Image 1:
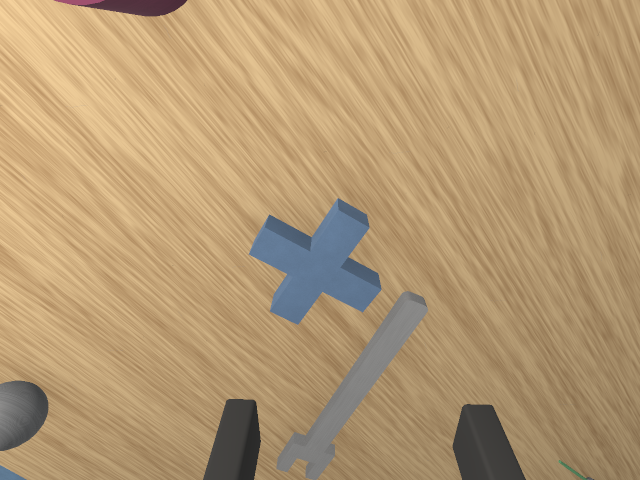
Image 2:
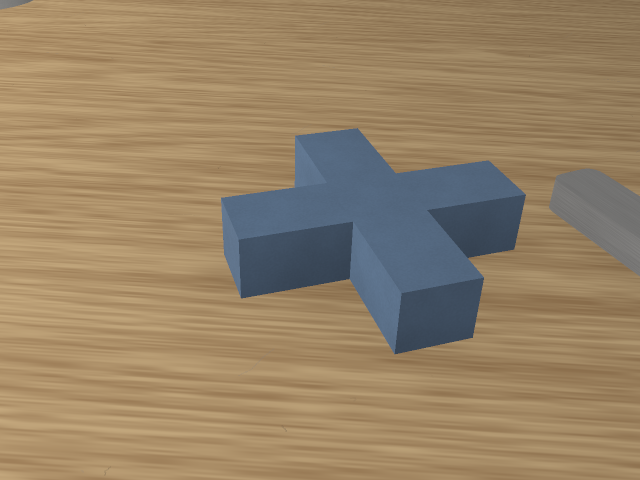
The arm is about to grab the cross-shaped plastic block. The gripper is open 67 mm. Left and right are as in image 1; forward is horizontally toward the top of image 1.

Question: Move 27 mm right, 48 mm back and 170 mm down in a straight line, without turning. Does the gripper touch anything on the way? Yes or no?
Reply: No
